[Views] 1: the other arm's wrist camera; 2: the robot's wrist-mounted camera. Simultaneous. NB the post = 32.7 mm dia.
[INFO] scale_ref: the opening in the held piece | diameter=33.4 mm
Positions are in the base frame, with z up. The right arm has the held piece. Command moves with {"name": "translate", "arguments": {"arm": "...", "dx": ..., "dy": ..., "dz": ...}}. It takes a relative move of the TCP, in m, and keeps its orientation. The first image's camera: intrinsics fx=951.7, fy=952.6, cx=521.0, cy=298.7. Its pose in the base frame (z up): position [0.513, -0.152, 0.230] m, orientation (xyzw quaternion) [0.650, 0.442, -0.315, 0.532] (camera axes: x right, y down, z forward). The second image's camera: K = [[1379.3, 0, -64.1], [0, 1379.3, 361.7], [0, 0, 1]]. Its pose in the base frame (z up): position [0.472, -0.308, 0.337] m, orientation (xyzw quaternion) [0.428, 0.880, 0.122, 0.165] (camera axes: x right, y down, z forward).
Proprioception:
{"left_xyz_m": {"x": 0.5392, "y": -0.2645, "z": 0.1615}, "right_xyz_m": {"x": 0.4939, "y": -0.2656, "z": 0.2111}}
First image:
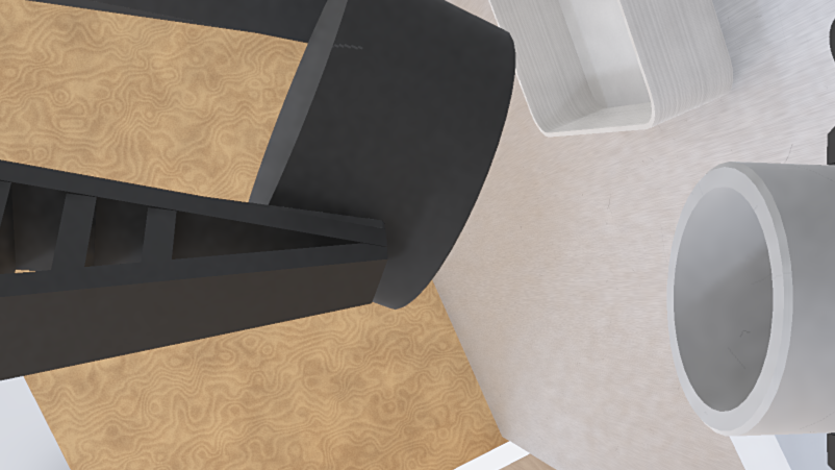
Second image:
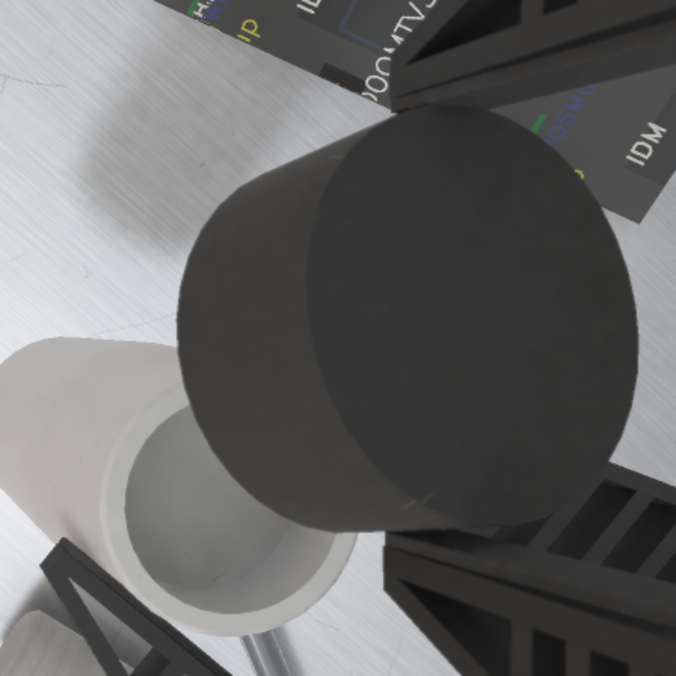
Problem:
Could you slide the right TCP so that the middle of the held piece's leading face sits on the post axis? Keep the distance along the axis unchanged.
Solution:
{"name": "translate", "arguments": {"arm": "right", "dx": 0.0150, "dy": 0.0112, "dz": 0.0068}}

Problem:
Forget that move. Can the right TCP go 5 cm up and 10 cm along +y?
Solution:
{"name": "translate", "arguments": {"arm": "right", "dx": 0.0000, "dy": 0.1000, "dz": 0.0500}}
